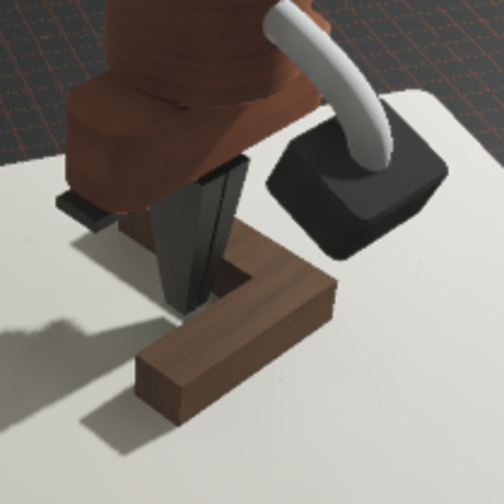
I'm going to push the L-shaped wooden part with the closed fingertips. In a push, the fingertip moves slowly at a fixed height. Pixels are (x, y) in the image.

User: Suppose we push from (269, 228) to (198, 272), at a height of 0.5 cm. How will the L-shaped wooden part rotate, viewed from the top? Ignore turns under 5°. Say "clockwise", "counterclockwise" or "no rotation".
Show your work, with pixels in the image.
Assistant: In the image, it goes mostly left.
The center of mass is at (220, 289). Projected to the push's height, it's at (219, 300).
The push's line passes above the center of mass.
Pushing left, above the center of mass, turns it counterclockwise.
Answer: counterclockwise
